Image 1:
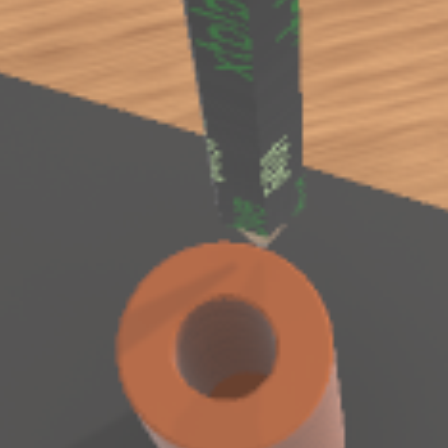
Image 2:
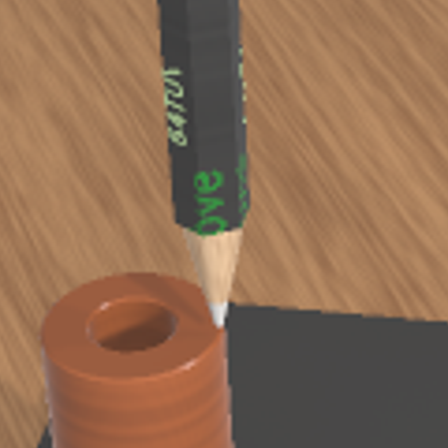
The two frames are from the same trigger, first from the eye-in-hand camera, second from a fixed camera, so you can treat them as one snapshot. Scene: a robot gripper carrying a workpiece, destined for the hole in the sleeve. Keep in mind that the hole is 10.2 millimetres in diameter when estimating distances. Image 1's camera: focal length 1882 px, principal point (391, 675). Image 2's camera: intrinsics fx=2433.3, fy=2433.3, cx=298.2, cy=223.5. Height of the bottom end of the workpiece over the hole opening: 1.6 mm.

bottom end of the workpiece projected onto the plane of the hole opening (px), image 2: (220, 335)
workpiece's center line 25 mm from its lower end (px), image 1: (254, 154)
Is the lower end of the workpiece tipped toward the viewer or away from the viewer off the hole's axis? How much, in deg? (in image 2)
2.2° away
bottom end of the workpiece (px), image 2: (219, 324)
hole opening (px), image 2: (132, 323)
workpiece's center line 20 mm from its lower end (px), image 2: (210, 181)
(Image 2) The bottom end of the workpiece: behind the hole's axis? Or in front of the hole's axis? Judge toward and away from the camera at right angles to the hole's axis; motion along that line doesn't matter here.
in front
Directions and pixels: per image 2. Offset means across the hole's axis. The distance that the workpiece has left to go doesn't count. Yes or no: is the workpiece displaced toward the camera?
Yes
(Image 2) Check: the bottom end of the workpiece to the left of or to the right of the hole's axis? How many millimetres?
10.0 mm right
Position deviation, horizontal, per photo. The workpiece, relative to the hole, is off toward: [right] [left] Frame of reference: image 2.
Right
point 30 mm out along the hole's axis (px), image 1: (192, 258)
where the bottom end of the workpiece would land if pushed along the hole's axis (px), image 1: (264, 248)
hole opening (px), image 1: (224, 348)
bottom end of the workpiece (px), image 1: (262, 243)
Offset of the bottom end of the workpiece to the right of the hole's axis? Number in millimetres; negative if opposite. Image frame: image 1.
6.4
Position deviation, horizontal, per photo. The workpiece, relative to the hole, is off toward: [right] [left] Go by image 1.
Right
